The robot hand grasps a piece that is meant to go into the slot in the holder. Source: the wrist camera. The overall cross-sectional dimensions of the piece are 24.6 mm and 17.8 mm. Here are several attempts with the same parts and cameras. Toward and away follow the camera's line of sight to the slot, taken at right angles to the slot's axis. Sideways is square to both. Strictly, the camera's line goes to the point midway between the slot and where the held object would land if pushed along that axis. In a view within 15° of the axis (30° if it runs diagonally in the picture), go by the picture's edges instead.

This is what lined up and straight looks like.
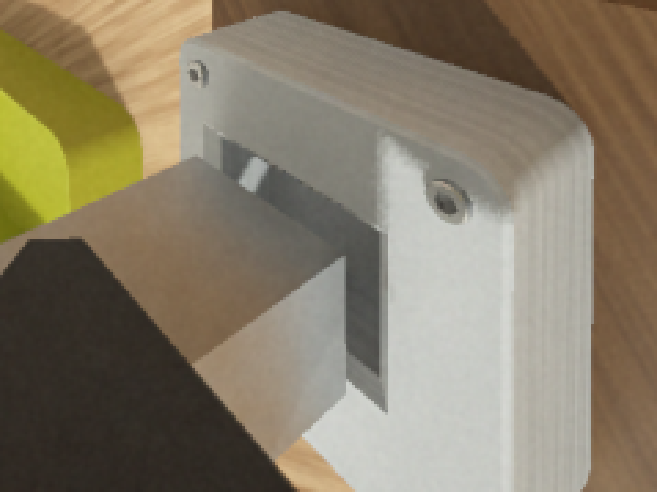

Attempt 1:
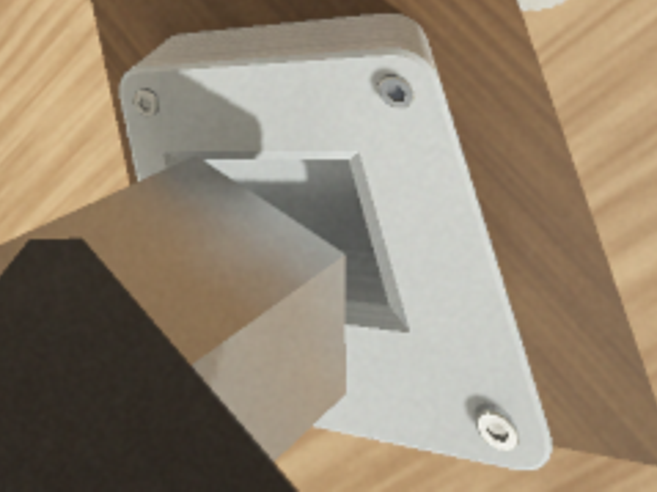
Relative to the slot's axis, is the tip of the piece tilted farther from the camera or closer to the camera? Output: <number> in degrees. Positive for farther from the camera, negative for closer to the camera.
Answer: -13
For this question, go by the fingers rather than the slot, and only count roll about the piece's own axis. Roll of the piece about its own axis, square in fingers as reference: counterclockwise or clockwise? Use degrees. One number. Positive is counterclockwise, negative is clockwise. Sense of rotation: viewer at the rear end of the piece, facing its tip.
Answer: 0
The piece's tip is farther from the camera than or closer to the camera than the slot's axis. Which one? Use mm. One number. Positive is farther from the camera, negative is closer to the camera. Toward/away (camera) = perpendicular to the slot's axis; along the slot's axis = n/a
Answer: 0.1
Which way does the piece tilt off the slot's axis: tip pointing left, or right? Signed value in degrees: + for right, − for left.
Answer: 26
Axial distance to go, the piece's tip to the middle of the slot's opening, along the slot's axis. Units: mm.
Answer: 6.4 mm
